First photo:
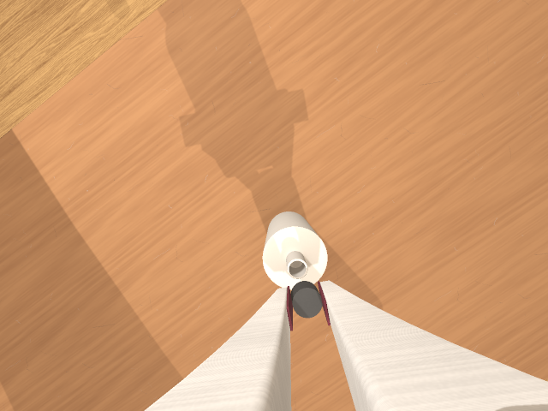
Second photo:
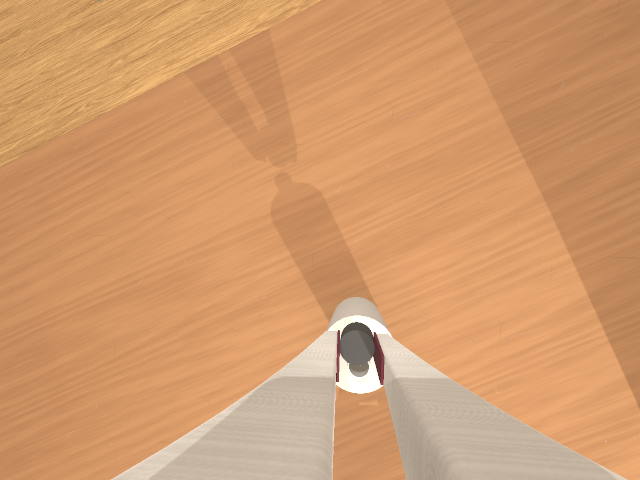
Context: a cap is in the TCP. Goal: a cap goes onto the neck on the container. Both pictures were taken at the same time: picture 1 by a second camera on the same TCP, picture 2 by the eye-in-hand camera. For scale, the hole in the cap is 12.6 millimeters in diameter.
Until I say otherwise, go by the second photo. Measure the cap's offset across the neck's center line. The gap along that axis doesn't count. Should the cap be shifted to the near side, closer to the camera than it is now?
No
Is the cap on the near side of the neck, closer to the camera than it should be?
Yes
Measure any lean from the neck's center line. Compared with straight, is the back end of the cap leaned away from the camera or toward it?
Away from the camera
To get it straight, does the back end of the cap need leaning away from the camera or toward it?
Toward the camera
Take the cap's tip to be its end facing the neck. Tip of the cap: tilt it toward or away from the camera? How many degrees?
Away, 5°
